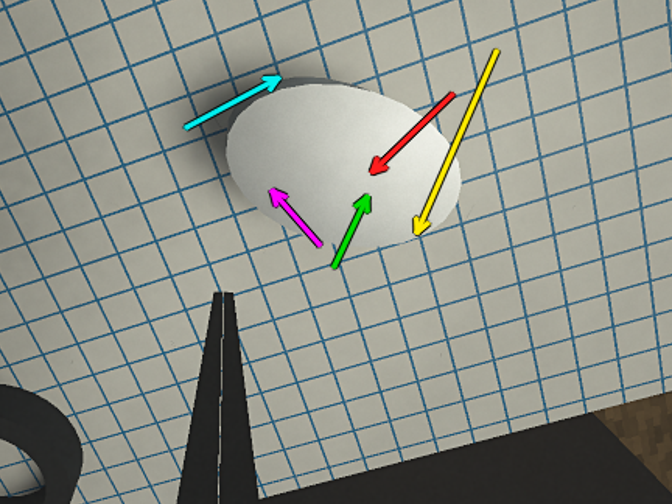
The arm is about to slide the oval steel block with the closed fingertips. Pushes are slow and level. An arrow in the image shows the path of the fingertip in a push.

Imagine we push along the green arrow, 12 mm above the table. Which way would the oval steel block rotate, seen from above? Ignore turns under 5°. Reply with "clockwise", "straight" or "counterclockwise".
counterclockwise
